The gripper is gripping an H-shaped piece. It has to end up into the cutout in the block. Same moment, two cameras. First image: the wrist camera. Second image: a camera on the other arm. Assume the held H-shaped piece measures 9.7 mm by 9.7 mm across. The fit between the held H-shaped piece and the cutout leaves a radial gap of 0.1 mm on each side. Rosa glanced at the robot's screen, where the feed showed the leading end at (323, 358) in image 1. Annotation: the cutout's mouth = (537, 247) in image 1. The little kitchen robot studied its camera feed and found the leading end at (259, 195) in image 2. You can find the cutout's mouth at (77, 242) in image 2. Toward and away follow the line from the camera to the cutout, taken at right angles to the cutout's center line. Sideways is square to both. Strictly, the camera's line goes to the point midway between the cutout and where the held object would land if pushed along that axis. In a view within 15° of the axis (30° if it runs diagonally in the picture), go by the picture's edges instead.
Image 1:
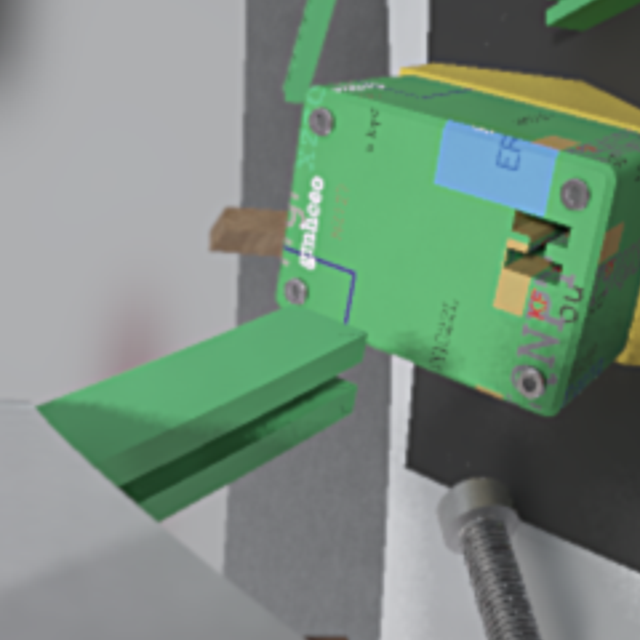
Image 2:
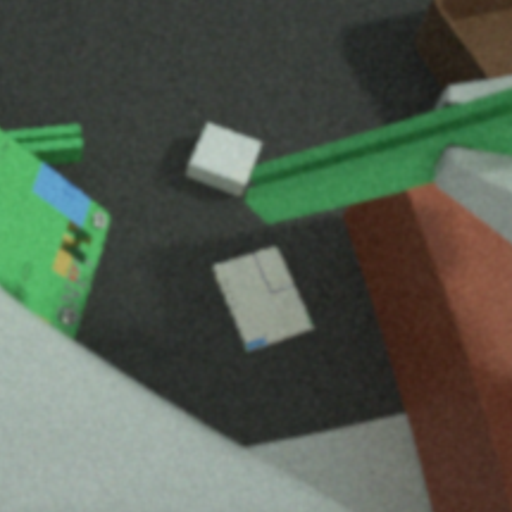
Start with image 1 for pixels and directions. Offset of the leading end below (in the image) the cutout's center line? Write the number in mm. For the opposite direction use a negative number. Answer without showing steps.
0.1

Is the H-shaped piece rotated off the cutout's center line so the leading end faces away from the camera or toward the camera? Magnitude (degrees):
0.0 deg
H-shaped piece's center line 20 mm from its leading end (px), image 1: (209, 413)
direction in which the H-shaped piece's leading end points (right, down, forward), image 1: [0.70, -0.15, 0.70]
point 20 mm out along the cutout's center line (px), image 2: (127, 229)
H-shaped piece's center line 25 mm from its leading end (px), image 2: (354, 169)
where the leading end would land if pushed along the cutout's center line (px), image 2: (76, 242)
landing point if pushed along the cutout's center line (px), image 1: (536, 248)

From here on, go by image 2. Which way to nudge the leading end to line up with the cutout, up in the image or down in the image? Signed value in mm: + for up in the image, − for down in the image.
0.1
